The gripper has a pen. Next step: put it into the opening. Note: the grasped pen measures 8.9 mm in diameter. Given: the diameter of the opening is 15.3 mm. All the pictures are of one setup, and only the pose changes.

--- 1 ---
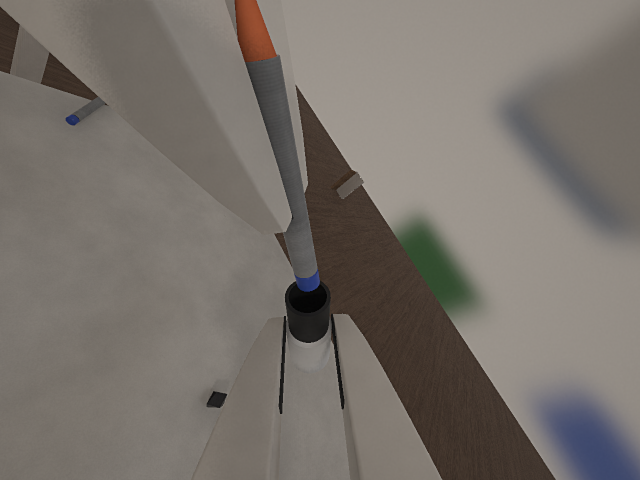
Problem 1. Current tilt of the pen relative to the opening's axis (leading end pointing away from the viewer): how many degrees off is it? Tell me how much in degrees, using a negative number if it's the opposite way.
-2
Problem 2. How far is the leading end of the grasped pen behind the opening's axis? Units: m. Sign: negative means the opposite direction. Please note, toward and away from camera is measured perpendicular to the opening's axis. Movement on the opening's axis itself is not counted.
+0.0018
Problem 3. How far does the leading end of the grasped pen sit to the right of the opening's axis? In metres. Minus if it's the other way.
+0.0005
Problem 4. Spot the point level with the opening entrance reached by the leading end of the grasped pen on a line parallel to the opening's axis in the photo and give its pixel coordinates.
[309, 292]
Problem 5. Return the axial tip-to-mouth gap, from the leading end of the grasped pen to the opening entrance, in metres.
0.0056

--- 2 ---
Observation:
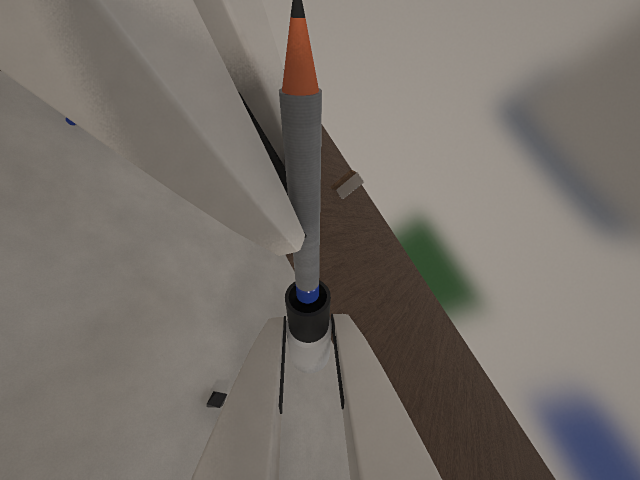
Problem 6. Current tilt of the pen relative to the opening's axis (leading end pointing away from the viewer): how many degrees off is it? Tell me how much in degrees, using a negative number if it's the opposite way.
0
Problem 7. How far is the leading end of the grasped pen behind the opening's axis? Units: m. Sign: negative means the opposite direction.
+0.0003
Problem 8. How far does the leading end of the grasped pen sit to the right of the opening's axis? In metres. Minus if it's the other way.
0.0000
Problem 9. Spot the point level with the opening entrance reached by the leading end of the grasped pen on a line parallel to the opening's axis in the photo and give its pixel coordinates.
[307, 295]
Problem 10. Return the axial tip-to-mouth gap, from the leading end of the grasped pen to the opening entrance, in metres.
0.0002

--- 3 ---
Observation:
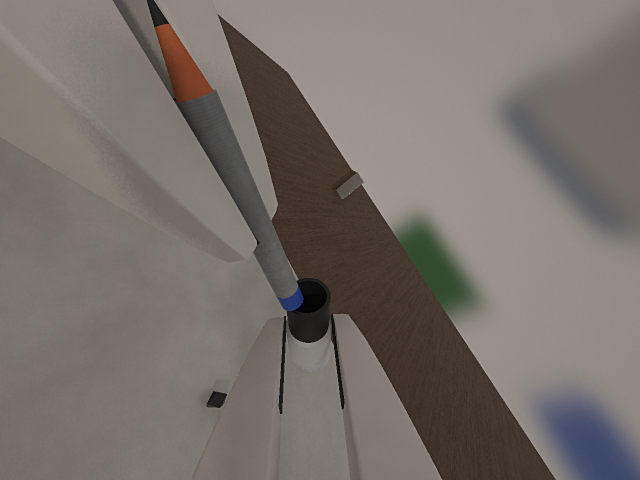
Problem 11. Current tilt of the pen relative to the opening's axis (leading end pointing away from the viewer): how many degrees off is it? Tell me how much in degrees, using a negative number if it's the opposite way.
-4
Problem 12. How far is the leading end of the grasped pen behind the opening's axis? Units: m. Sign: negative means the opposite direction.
-0.0029
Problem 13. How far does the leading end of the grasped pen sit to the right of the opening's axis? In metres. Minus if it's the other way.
-0.0061
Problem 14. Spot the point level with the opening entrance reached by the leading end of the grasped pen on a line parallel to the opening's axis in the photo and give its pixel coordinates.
[292, 303]
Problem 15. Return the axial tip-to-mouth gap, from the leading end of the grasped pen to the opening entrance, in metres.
0.0009

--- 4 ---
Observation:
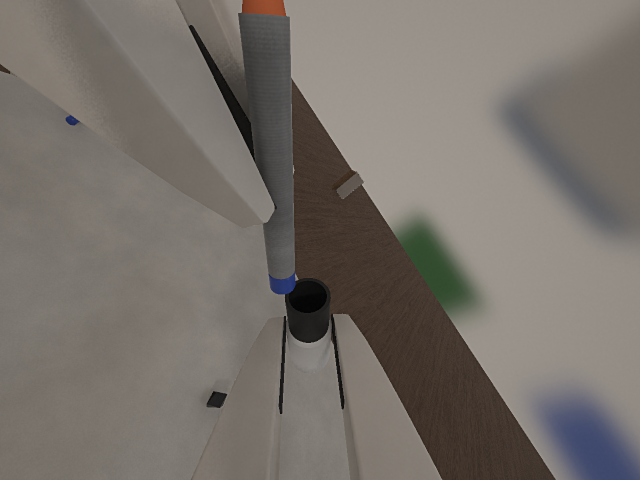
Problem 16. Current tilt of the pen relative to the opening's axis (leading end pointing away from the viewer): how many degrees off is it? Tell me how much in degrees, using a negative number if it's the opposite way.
-3
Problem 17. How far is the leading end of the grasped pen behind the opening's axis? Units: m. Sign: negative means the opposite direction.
-0.0030
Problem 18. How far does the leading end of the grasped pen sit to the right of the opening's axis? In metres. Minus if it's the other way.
-0.0090
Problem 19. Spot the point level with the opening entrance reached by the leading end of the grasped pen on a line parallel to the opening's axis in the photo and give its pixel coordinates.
[285, 305]
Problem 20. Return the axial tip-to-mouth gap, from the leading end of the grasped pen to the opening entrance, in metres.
0.0120

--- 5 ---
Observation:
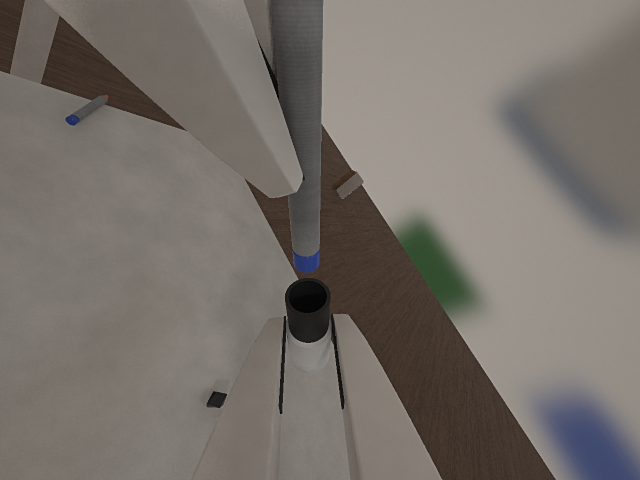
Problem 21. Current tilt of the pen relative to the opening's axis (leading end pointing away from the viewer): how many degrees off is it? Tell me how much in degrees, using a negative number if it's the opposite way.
0
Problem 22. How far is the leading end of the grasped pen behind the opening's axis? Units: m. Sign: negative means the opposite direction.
0.0000
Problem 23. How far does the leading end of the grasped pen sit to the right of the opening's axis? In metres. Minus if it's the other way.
0.0000
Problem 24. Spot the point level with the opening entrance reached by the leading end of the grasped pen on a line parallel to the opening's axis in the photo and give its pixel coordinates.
[307, 296]
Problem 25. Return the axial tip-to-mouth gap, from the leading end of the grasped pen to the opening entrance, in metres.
0.0191

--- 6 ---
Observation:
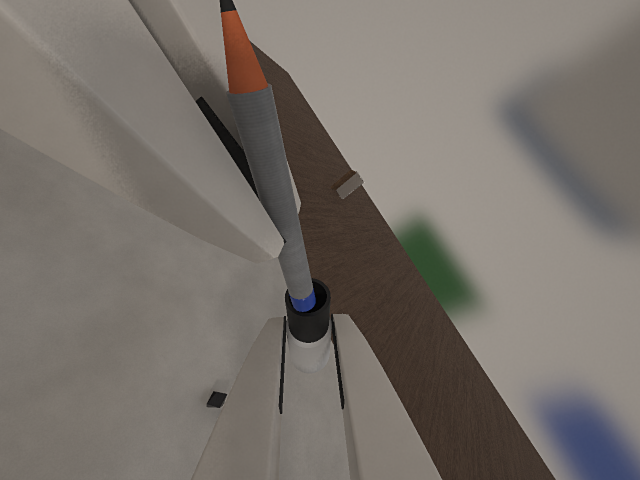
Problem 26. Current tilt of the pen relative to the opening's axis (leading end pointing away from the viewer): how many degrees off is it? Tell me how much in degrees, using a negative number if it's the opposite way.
-2
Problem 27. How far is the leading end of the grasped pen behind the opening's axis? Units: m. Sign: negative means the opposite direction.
-0.0042
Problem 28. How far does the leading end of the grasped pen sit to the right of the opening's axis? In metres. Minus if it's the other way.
-0.0014
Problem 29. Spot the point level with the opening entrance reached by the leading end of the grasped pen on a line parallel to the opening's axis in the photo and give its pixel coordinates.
[304, 305]
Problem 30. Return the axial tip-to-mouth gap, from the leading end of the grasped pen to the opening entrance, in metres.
0.0015

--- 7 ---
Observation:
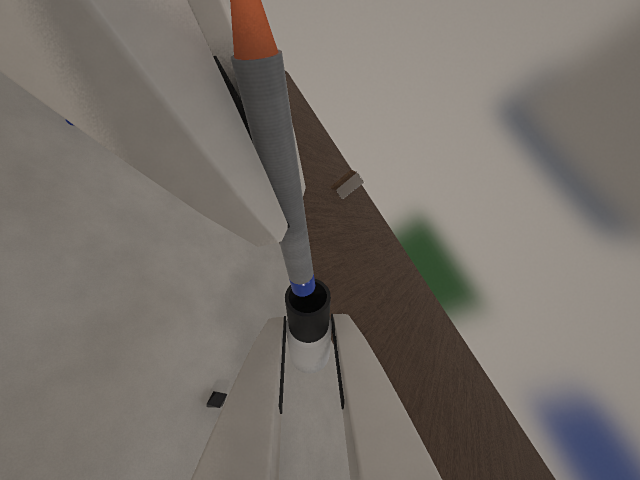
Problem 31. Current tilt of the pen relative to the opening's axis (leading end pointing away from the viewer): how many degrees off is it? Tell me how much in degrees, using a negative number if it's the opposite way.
+3
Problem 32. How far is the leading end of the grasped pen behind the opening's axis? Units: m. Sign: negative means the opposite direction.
-0.0010
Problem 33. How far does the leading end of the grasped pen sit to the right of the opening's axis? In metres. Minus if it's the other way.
-0.0014
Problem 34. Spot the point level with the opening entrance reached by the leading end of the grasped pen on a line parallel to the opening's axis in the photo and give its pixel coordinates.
[304, 298]
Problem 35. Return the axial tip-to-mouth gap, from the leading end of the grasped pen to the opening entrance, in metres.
0.0071

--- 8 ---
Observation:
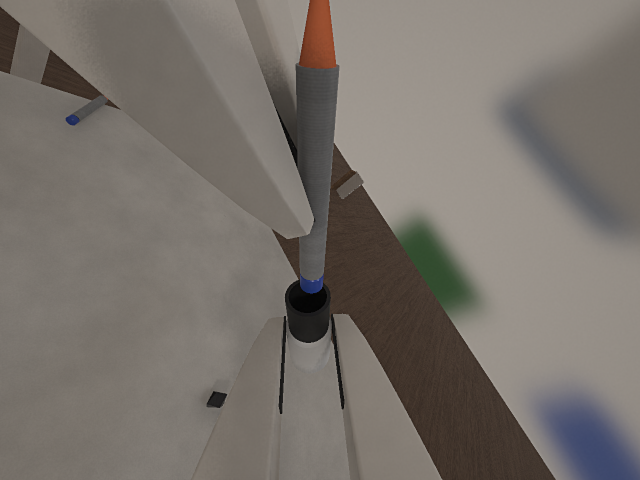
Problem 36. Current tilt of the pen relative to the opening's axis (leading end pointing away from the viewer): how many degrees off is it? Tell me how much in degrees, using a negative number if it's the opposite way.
-1
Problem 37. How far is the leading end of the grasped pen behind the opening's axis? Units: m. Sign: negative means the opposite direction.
+0.0020
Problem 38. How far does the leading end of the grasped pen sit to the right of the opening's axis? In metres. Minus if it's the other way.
+0.0016
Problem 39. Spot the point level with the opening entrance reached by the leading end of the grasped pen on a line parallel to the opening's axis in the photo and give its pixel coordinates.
[311, 291]
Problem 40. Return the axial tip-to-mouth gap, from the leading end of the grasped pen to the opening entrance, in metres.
0.0042
